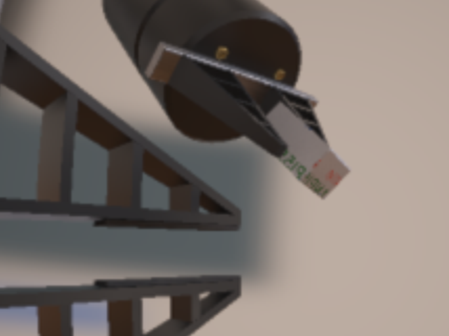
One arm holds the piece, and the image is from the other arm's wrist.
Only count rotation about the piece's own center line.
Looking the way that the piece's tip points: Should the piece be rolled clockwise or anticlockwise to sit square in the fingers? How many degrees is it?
Clockwise, 19 degrees

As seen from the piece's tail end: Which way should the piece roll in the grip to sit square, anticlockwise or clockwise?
Clockwise

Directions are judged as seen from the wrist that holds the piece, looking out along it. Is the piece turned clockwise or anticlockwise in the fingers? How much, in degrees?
Anticlockwise, 19 degrees
